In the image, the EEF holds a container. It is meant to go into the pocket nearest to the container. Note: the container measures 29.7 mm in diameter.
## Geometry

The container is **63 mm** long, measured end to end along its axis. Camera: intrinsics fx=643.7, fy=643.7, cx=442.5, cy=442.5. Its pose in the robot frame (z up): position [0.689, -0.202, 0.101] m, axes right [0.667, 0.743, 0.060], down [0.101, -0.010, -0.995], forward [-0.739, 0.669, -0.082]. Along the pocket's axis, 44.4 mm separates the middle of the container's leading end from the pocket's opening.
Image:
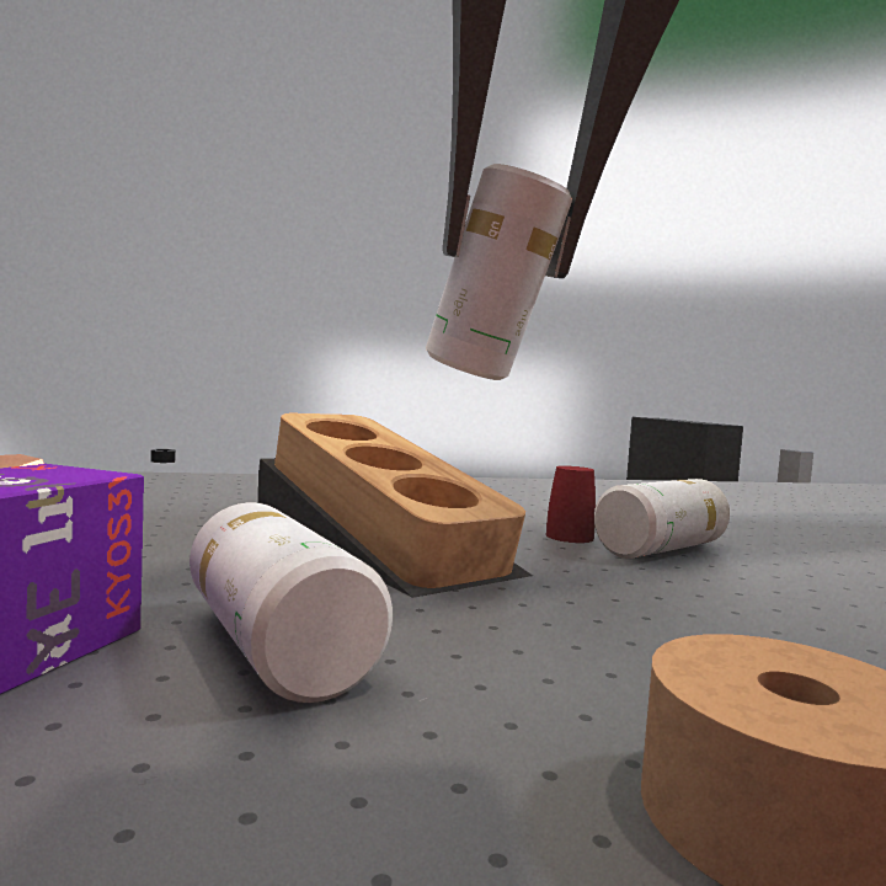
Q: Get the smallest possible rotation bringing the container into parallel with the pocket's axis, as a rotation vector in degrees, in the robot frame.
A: [5, -5, -1]
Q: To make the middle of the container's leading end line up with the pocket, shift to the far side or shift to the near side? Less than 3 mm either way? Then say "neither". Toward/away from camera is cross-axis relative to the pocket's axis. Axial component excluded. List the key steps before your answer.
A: Leading end at (465, 367), pocket at (436, 489)
Gap along the axis ≈ 44.4 mm
Pushed straight in, it lands at (440, 488)
Its miss has a component of 1.8 px to the far side
Scale that way ≈ 0.91 px/mm
Offset = 1.8 / 0.91 = 2.0 mm
Answer: neither
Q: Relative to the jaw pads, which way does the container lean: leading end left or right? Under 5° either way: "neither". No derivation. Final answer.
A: Left
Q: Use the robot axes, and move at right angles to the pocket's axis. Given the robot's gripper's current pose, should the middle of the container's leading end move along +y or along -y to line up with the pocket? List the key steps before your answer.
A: Move right ≈ -1.3 mm, along [0.68, 0.72, -0.14]
Move to the far side ≈ -1.9 mm, along [-0.70, 0.69, 0.17]
y: -1.3 × 0.72 + -1.9 × 0.69 = -2.2 mm
Answer: -y
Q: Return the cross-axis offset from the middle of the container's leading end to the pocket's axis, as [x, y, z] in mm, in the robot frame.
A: [0.5, -2.3, -0.1]
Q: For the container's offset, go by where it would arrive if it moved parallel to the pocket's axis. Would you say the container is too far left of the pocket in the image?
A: No
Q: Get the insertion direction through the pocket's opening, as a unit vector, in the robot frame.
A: [-0.22, 0.02, -0.98]
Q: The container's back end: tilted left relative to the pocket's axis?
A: No
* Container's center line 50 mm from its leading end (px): (516, 218)
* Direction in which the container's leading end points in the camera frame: [-0.32, 0.92, 0.25]
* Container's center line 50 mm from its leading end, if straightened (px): (496, 213)
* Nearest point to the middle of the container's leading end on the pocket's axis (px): (461, 366)
